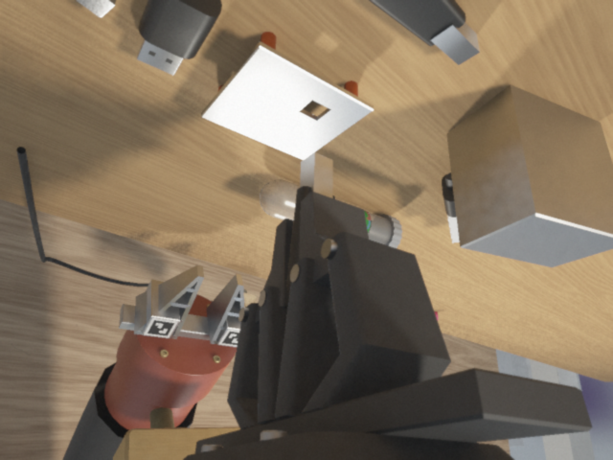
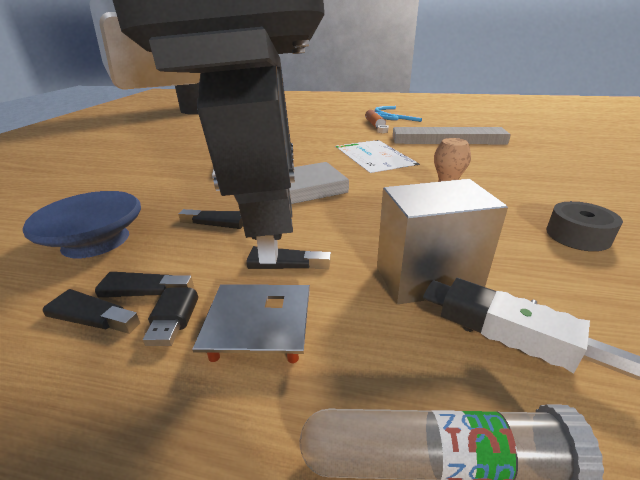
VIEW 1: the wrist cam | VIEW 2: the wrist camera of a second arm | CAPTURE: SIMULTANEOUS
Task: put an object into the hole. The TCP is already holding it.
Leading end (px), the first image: [316, 160]
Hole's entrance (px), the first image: [314, 110]
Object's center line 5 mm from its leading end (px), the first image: [316, 174]
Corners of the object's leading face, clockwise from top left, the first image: [300, 161], [314, 151], [332, 159], [318, 168]
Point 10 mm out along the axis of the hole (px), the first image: [313, 134]
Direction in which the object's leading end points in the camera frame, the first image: [0.02, -0.93, 0.38]
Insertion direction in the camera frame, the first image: [0.03, -0.91, 0.40]
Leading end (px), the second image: [269, 258]
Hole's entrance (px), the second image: [274, 301]
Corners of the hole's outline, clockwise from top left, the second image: [267, 295], [284, 295], [282, 307], [264, 307]
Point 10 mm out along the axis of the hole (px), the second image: [272, 285]
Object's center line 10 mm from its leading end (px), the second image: [267, 240]
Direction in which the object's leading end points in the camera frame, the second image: [0.00, 0.84, 0.55]
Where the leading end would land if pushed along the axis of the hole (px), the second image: [273, 296]
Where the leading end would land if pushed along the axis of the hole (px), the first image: [318, 104]
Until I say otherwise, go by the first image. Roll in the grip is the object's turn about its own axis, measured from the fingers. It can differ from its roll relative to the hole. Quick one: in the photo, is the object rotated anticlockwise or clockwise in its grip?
It's rotated clockwise in its grip.
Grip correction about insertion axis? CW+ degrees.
-7°
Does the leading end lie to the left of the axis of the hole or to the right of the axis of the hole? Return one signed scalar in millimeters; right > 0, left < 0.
+1.2
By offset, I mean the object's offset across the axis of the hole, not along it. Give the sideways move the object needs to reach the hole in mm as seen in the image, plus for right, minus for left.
-1.2 mm
